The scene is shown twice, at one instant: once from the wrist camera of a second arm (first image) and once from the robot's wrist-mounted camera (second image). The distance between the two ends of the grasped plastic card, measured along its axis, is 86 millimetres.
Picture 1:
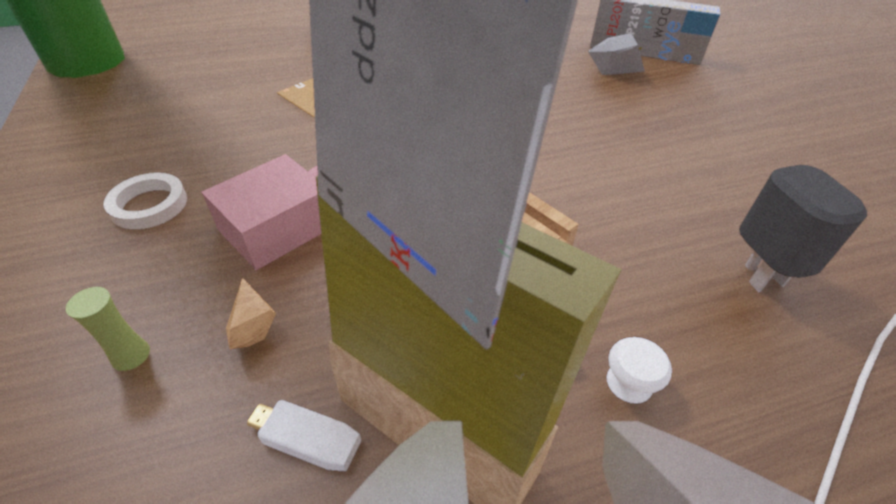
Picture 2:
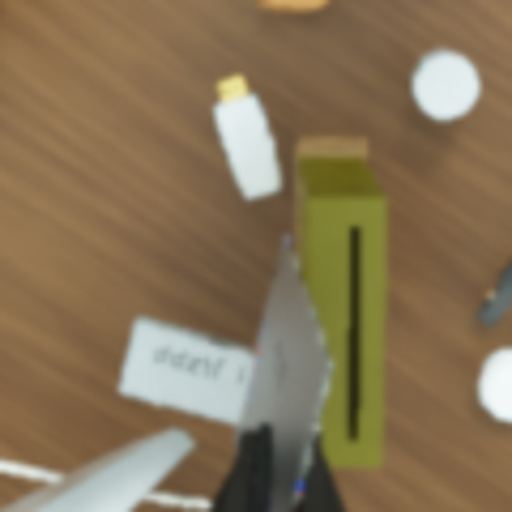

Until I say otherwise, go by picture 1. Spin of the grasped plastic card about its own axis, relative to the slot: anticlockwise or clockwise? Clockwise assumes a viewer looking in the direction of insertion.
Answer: Clockwise
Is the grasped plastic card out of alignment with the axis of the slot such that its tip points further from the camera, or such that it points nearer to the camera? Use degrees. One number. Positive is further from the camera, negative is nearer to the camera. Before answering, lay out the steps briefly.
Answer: Tip at (391, 259)
30 mm back along its center line: (400, 109)
If it were straight, that would be at (393, 113)
The difference has a component of 4.3 px further from the camera
At about 2.89 px/mm, that's 4.3 / 2.89 = 1.5 mm
Its rear end leans asin(1.5 / 30) = 3° that way, so its tip points nearer to the camera
Final answer: -3
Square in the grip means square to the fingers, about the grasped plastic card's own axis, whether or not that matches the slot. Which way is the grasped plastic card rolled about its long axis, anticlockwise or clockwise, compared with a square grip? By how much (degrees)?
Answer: Clockwise, 14 degrees
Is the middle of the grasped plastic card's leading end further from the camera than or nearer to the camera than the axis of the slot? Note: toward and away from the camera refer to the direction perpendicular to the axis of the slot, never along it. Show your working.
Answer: Picture 1: tip at (391, 259), slot at (461, 215)
Picture 2: tip at (260, 339), slot at (354, 337)
Let g be the gap along the axis, d the offset away from picture 1's camera, and s the offset to the right in picture 1
s ≈ -13.8 mm
In picture 1 it looks -10.0 mm out along the axis: 0.81 g + 0.59 d + 0.05 s = -10.0
In picture 2 it looks -22.2 mm across the axis (right is positive): 0.94 d + 0.35 s = -22.2
Solving: g = 2.0 mm, d = -18.5 mm
Final answer: Nearer
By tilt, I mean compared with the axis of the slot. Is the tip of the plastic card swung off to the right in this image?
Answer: No.
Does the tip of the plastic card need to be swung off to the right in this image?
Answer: Yes.
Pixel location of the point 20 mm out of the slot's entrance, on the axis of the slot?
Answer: (471, 134)
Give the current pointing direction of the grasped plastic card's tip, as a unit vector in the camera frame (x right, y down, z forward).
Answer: [-0.12, 0.78, 0.61]
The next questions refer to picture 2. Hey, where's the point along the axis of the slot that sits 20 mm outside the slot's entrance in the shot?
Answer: (362, 367)
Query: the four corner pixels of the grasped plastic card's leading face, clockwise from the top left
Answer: (282, 238), (286, 239), (239, 435), (235, 434)
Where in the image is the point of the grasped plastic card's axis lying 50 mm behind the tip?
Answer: (274, 426)
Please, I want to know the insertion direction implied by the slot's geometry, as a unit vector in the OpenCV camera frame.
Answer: [-0.06, -0.25, 0.97]
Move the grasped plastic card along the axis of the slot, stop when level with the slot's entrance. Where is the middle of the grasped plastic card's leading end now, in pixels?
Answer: (260, 336)
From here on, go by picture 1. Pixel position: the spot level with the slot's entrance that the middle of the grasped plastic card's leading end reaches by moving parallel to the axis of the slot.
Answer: (390, 266)
